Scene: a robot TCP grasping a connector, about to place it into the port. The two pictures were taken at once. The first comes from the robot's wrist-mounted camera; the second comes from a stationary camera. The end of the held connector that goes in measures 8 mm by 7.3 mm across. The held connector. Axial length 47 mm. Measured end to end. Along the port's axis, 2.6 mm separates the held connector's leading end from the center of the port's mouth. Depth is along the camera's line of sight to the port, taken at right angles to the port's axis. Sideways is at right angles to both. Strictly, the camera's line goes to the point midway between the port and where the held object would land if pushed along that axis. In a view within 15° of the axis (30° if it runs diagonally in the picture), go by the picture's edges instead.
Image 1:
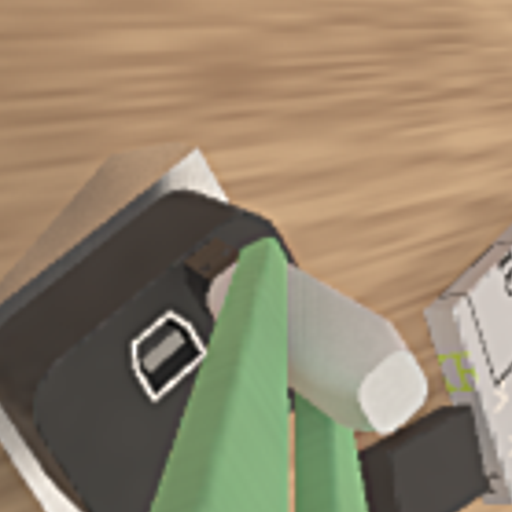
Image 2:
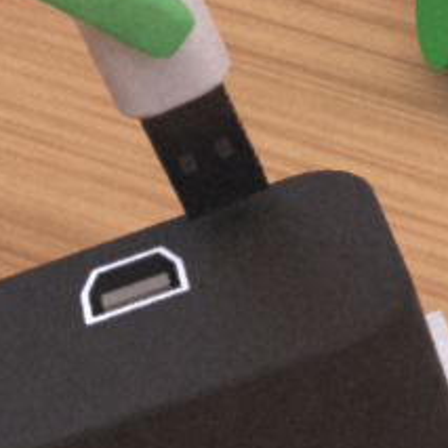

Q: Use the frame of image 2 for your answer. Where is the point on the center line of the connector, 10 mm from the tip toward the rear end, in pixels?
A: [182, 100]
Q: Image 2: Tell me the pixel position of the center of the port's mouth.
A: [132, 282]
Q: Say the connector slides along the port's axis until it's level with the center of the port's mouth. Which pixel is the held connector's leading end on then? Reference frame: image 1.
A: [202, 265]
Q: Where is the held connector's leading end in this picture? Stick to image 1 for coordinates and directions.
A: [211, 269]
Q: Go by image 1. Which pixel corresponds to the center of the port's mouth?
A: [165, 352]
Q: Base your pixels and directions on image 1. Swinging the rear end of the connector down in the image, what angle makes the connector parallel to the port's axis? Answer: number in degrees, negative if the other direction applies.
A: -4
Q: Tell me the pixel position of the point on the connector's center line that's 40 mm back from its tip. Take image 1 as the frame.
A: [357, 367]
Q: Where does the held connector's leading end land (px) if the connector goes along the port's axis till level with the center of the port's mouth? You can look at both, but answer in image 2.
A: [233, 210]
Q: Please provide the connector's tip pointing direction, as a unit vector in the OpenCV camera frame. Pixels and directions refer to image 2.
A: [0.44, 0.81, 0.38]
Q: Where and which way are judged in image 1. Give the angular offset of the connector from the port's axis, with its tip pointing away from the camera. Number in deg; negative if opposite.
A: 2
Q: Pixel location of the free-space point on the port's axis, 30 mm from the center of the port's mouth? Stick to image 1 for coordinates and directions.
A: [276, 422]
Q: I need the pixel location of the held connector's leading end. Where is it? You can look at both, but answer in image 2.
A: [224, 187]
